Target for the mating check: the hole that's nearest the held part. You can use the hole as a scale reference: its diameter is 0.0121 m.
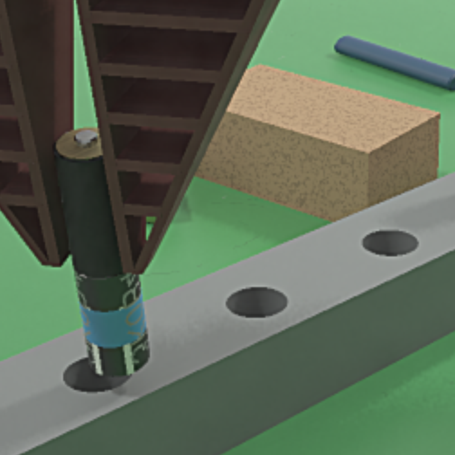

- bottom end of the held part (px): (119, 358)
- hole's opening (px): (97, 373)
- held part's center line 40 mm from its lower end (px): (90, 164)
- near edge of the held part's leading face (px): (121, 377)
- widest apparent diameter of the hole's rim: 69 px
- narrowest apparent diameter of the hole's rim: 36 px
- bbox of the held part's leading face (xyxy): [90, 339, 149, 377]
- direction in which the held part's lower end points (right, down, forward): [0.01, 0.83, 0.55]
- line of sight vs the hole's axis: 58°
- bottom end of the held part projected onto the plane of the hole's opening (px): (121, 380)
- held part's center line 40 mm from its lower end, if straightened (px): (103, 147)
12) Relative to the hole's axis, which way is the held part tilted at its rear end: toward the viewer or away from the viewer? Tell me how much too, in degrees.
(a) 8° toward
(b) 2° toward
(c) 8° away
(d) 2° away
a
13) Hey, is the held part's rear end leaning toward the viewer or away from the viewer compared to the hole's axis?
toward
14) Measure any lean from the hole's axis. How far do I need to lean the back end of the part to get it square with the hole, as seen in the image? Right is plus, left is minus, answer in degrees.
3°
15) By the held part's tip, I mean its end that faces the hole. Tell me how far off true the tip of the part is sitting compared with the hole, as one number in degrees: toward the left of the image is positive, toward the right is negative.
-3°
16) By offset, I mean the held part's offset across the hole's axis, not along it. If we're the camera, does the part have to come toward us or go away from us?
away from us
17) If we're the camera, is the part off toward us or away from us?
toward us
